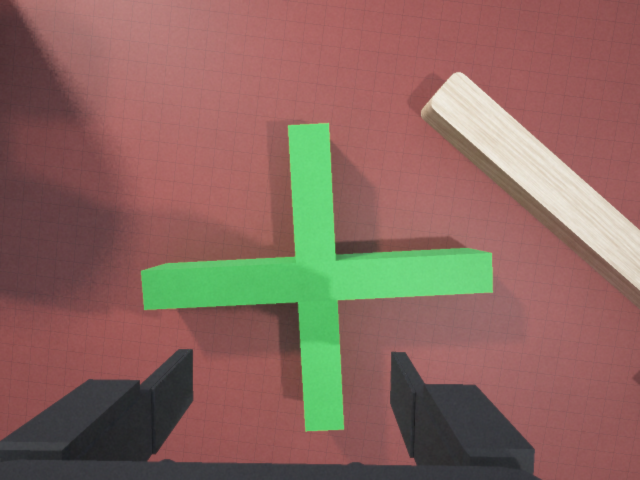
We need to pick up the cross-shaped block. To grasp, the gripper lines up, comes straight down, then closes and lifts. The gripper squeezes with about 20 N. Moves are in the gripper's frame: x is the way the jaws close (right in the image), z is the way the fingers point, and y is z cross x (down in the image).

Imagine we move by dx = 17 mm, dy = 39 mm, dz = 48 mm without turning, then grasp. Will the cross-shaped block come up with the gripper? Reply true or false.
true

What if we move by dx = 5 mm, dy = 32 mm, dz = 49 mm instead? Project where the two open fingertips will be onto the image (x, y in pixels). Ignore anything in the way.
(238, 392) and (380, 394)

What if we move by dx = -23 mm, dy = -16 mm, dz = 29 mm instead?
(164, 311) and (327, 313)
